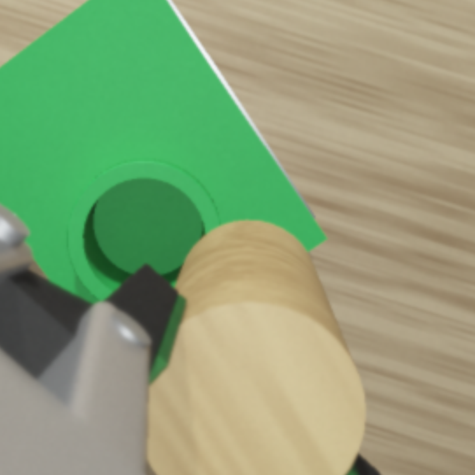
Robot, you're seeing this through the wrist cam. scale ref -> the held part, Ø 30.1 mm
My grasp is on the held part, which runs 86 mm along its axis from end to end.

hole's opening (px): [144, 240]
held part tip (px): [248, 289]
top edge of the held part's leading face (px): [249, 220]
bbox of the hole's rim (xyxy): [82, 177, 205, 300]
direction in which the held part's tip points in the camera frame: [0.08, -0.24, 0.97]
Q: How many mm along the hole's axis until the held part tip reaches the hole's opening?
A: Hard to tell when looking along the axis: about 30 to 57 mm. A look from the side would help.
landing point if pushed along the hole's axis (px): [235, 251]
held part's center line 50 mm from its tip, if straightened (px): [268, 350]
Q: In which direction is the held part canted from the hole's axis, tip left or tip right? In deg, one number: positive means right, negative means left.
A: 4
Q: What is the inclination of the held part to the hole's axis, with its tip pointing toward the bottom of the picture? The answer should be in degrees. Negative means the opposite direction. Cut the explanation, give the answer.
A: 1
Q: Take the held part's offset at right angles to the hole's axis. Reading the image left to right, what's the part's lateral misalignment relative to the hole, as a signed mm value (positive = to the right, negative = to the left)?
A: +24.2 mm
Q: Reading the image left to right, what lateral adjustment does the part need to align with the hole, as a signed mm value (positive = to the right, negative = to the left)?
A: -24.2 mm
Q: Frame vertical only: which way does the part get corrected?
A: Toward the top
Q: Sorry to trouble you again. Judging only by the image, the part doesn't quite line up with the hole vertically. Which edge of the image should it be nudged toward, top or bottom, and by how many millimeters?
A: Top, 3.1 mm
